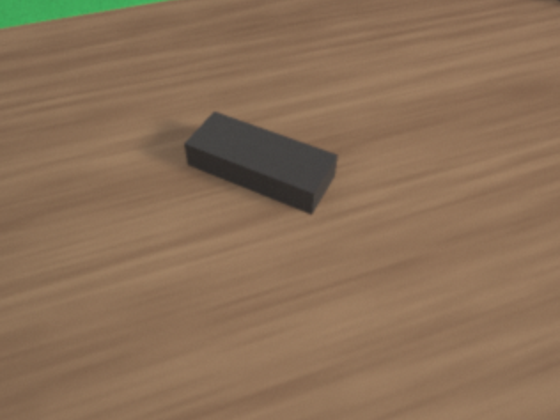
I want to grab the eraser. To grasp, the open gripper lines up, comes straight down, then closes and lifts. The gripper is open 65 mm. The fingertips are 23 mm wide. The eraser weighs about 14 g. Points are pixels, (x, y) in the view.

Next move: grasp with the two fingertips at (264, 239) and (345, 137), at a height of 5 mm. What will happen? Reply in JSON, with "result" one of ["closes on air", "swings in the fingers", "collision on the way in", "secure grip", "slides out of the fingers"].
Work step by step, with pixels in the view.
Way in: clear.
The fingers overlap it by 8 mm from their tips.
Width at the pads: 24 mm
Once gripped, the pads press on it head-on.
Weight: about 14 g
Center of mass: (260, 160), 22 mm horizontally from the middle of where it's gripped
The pads can hold that.
Answer: {"result": "secure grip"}
